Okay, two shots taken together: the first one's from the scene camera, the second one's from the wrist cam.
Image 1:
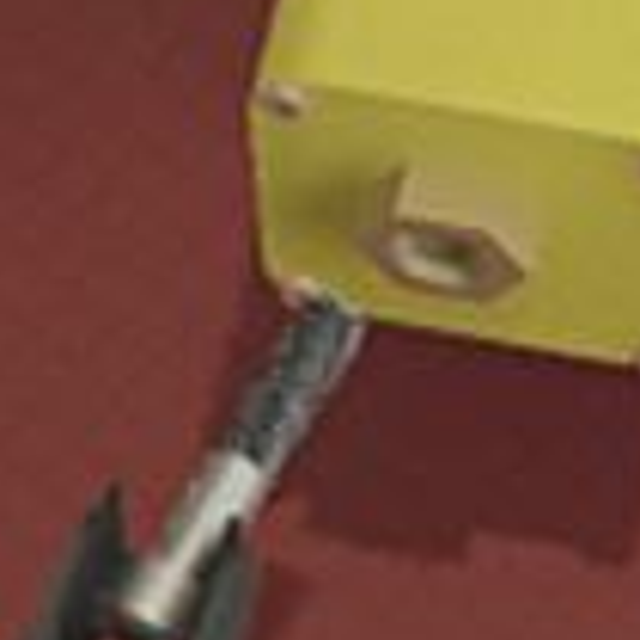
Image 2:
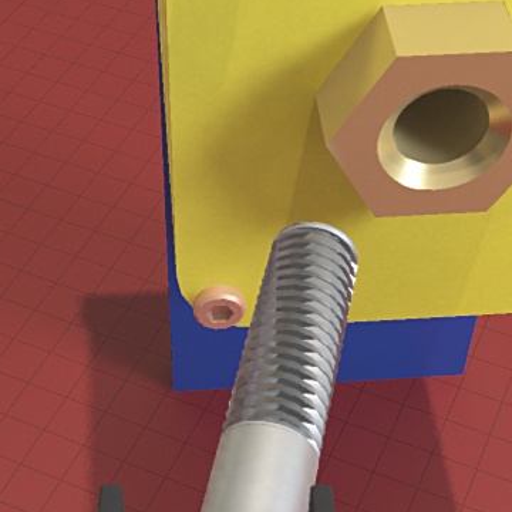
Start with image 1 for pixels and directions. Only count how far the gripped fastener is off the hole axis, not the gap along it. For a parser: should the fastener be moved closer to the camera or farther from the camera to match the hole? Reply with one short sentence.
It should be moved closer to the camera.
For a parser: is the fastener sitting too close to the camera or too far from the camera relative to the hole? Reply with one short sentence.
It is too far from the camera.
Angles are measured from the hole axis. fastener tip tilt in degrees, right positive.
16.5
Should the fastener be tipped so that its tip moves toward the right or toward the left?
Its tip should move toward the left.
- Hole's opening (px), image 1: x=441, y=260
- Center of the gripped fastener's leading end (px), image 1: x=337, y=312
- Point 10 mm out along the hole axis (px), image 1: x=426, y=322
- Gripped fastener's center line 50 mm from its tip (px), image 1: x=159, y=602
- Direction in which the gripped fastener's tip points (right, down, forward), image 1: [0.47, -0.71, 0.53]
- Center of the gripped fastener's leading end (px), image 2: x=315, y=252
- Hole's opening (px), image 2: x=444, y=139
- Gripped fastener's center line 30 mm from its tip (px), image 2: x=264, y=471
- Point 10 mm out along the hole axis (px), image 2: x=464, y=202
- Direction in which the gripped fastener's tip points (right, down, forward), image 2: [0.21, -0.72, 0.66]
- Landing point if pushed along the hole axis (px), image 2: x=308, y=215
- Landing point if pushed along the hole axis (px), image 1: x=346, y=276
